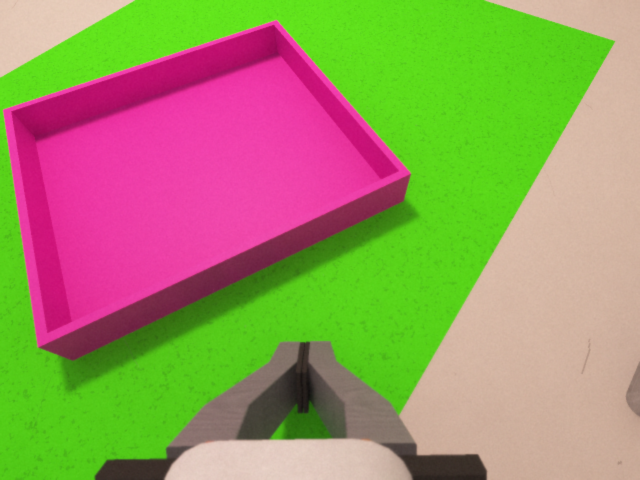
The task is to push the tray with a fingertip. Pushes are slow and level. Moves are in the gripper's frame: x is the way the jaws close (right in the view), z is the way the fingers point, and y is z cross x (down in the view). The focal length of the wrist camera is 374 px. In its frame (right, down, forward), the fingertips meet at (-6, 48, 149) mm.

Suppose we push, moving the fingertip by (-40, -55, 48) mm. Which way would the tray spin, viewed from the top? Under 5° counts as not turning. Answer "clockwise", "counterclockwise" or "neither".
neither
